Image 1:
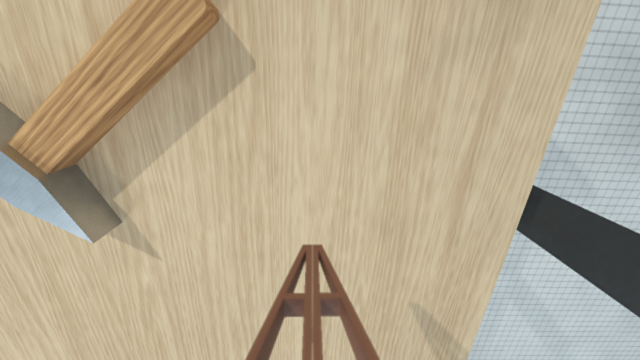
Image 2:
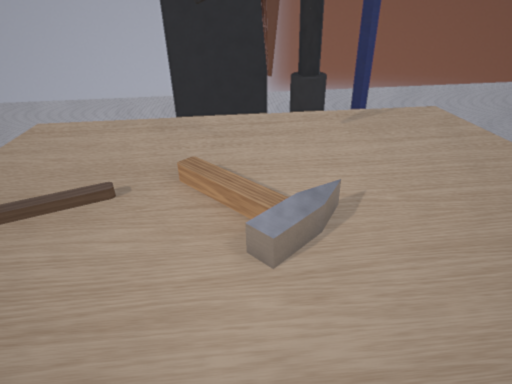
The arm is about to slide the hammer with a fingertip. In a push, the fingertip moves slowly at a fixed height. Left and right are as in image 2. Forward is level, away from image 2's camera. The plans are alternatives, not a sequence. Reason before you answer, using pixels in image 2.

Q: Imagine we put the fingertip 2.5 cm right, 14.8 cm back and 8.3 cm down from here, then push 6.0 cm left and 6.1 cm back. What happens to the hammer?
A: Center of mass: (289, 218)
Path: (301, 195) to (234, 235)
Looking along the push, its line passes 1.6 cm right of the center of mass.
Pushing on the right turns it counterclockwise.
Answer: It slides, and turns counterclockwise by about 65° (seen from above).

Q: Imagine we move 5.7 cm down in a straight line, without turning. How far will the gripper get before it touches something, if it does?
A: Path of the gripper's tip: (269, 76) to (269, 122)
Height above the table: 9.7 cm to 3.9 cm
Nothing is in the way.
Answer: All the way

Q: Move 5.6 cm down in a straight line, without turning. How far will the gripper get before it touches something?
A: Path of the gripper's tip: (269, 76) to (269, 121)
Height above the table: 9.7 cm to 4.0 cm
Nothing is in the way.
Answer: All the way
